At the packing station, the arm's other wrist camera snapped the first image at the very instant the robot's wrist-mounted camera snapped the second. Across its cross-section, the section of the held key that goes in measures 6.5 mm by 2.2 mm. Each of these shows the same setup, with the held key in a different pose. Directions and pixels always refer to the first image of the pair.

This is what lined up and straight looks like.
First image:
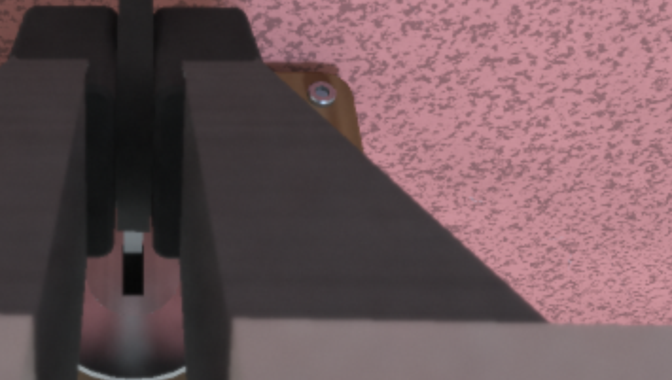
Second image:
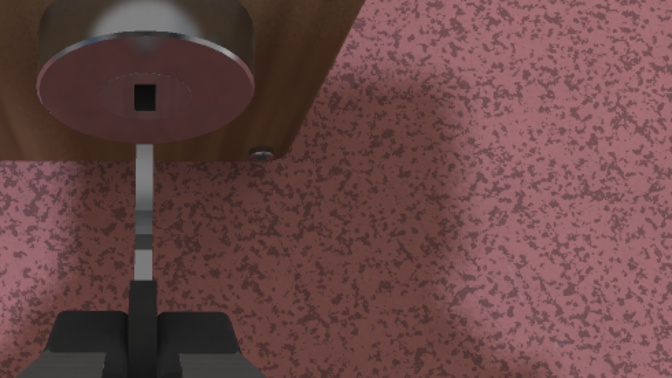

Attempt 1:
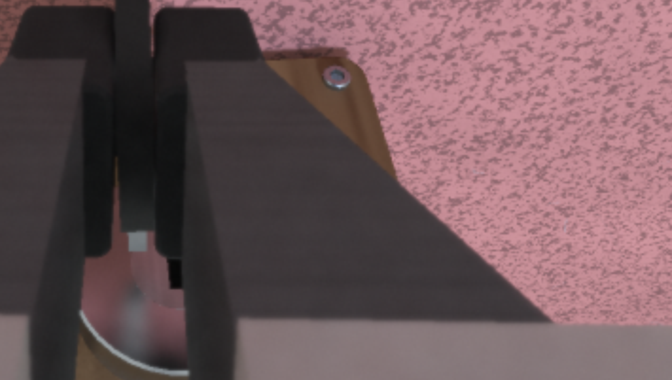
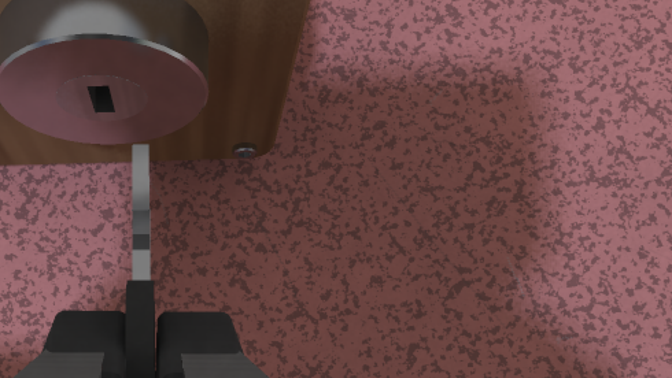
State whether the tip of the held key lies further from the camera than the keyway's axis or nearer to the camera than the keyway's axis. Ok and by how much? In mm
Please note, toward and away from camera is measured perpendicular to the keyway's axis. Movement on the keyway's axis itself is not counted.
1 mm nearer
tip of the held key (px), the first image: (137, 244)
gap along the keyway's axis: 8 mm

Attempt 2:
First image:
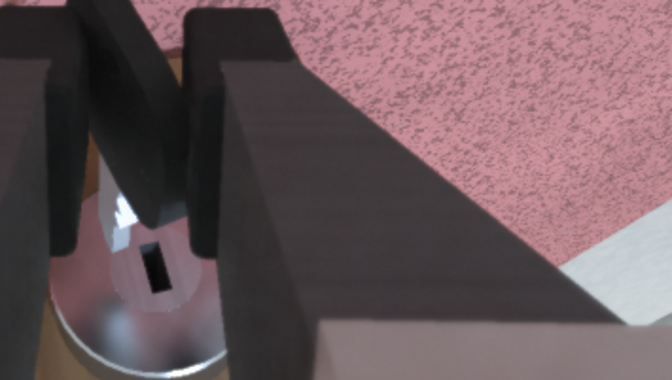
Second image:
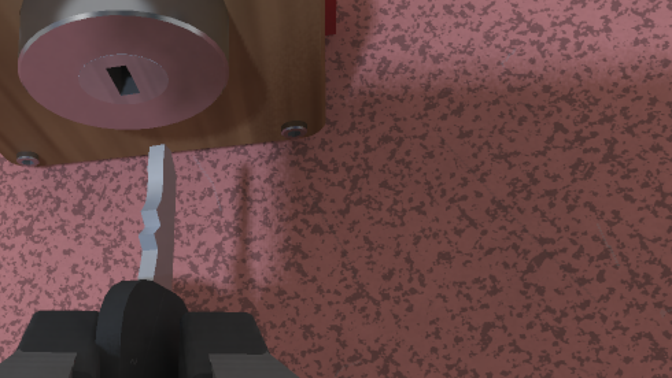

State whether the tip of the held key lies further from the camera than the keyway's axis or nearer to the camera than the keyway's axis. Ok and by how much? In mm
2 mm nearer
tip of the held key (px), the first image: (116, 243)
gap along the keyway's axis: 11 mm

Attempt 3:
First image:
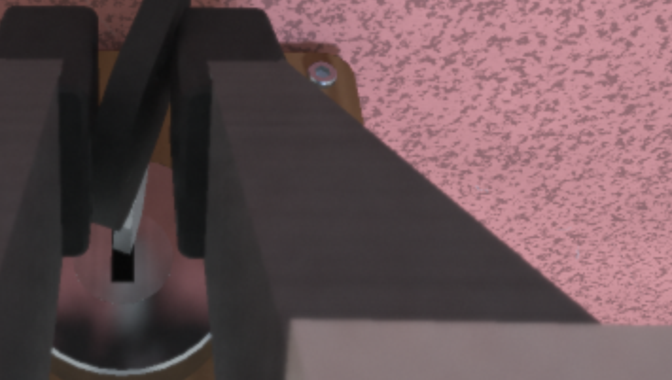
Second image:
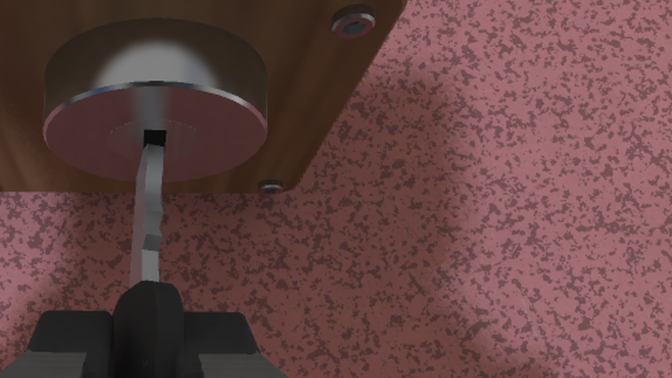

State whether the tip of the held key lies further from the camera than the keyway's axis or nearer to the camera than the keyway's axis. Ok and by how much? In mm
1 mm further
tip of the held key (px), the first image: (123, 244)
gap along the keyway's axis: 0 mm
